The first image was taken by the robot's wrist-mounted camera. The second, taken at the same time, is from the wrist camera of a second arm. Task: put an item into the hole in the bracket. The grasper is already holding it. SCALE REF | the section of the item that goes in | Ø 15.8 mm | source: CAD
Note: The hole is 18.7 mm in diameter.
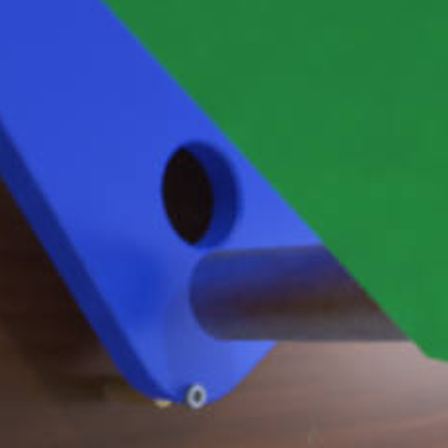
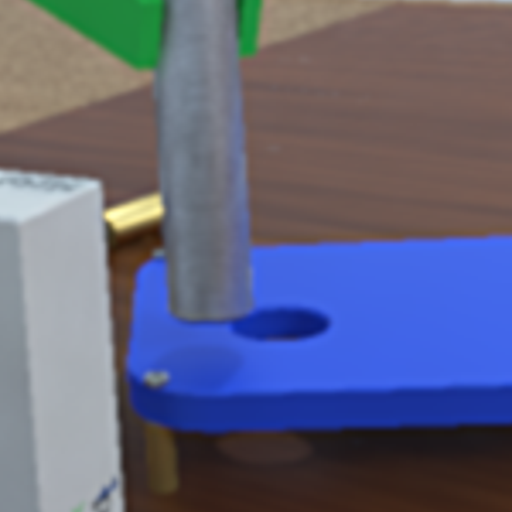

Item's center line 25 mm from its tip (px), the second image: [203, 180]
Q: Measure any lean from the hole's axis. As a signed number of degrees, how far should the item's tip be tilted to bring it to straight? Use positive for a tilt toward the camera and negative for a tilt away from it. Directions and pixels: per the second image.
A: -3°
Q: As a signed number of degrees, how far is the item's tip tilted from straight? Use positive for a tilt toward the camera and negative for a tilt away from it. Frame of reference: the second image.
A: +3°
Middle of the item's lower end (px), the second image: [211, 313]
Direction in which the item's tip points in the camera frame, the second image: [0.07, 0.99, 0.08]
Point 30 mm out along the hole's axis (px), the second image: [271, 171]
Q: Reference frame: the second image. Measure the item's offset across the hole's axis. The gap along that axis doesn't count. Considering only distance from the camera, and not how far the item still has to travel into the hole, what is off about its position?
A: It is too close to the camera
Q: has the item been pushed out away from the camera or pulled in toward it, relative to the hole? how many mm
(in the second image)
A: pulled in toward the camera, 12.7 mm
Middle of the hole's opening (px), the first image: [204, 196]
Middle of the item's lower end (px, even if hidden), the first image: [220, 295]
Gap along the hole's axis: 6.8 mm
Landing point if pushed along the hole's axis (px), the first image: [190, 294]
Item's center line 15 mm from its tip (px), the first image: [286, 293]
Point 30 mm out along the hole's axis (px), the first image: [343, 193]
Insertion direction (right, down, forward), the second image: [0.07, 0.99, 0.14]
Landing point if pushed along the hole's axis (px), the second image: [213, 349]
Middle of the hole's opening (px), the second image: [279, 322]
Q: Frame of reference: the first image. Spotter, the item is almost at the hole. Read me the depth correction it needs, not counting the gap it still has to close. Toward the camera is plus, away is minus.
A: -4.8 mm
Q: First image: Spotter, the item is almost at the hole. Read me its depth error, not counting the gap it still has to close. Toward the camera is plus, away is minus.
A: +4.8 mm
